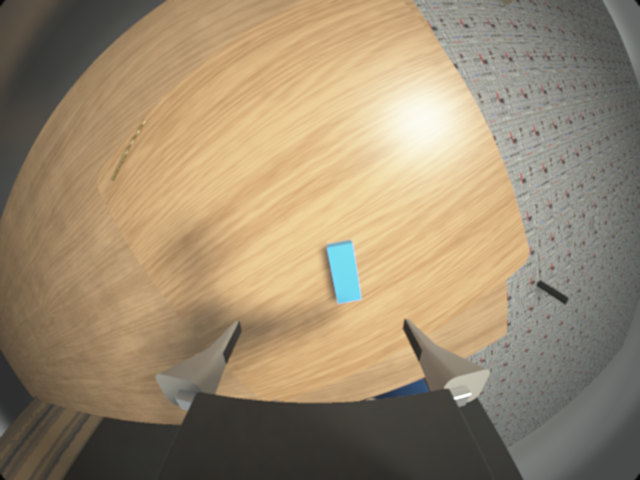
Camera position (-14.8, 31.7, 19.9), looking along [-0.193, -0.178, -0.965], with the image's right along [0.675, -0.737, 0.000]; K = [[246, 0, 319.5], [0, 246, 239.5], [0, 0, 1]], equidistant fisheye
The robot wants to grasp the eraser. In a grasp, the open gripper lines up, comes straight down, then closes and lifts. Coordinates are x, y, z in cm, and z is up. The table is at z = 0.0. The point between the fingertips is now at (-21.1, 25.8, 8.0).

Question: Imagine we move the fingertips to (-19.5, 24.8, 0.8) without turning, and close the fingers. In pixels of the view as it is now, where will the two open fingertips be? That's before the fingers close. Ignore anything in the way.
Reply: (284, 273) and (398, 271)

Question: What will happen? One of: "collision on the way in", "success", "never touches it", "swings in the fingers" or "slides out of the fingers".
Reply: success
